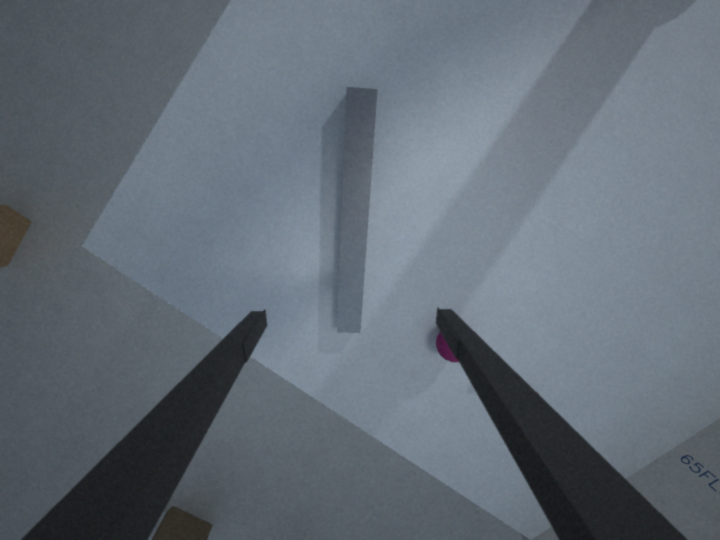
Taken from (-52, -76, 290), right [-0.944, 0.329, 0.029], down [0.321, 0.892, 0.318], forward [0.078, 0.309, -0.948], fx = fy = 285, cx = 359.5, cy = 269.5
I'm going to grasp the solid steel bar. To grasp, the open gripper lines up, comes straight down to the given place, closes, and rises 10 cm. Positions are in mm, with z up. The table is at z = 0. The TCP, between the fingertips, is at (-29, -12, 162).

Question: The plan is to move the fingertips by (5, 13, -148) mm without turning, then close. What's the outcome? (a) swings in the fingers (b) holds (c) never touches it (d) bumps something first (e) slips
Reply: a

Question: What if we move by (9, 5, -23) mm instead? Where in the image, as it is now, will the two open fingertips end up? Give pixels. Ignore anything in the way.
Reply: (267, 311) and (412, 309)

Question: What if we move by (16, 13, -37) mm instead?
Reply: (268, 314) and (400, 312)

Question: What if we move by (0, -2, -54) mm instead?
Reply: (287, 277) and (413, 276)

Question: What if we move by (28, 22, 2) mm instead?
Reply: (234, 371) and (396, 368)

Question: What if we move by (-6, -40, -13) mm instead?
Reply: (250, 233) and (421, 233)

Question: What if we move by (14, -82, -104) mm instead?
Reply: (241, 166) and (353, 167)

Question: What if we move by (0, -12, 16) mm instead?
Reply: (244, 311) and (439, 309)

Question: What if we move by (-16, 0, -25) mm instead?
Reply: (303, 288) and (450, 287)
